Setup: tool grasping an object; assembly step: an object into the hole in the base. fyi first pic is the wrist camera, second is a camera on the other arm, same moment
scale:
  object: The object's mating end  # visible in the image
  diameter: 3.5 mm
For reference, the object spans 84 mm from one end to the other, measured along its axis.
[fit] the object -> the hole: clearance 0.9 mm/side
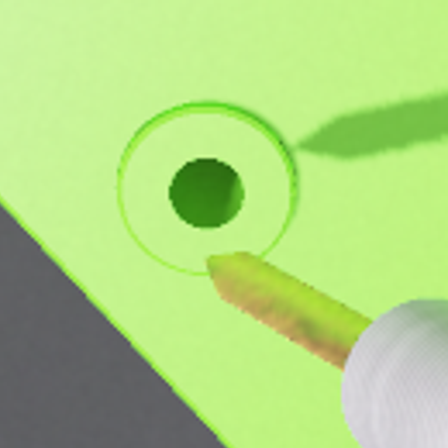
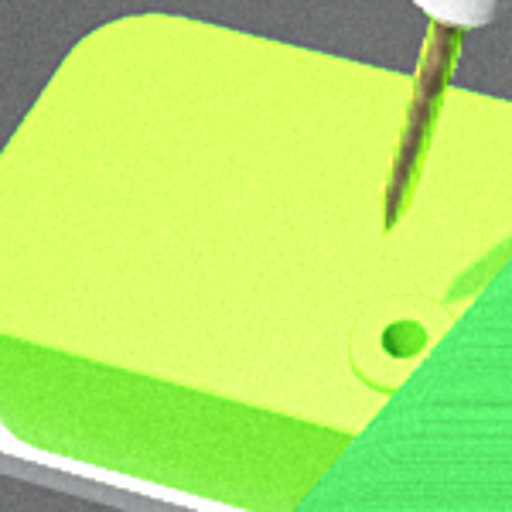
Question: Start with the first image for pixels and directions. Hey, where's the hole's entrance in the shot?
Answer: [206, 193]
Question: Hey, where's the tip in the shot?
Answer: [208, 260]
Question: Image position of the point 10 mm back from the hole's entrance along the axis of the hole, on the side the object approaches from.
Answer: [207, 231]
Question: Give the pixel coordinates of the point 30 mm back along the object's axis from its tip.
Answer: [409, 375]
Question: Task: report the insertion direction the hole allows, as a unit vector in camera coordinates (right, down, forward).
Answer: [-0.20, -0.32, 0.93]
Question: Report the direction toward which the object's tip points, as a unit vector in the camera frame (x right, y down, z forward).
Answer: [-0.55, -0.25, 0.80]
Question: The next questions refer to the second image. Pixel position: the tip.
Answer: [384, 234]
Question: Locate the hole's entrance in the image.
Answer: [403, 338]
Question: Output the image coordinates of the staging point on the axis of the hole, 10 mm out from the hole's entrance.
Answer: [395, 287]
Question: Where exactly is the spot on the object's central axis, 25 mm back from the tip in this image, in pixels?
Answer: [441, 47]
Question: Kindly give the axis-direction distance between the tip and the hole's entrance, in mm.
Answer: 19 mm
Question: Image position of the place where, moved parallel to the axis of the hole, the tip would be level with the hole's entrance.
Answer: [401, 335]
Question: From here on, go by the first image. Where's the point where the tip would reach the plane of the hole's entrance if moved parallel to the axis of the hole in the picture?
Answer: [206, 185]
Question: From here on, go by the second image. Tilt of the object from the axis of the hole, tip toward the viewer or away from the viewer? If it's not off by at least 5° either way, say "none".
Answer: toward
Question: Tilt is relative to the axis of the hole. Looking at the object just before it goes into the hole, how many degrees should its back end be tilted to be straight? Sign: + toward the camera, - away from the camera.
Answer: +10°
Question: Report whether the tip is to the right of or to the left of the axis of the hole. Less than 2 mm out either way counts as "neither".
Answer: neither
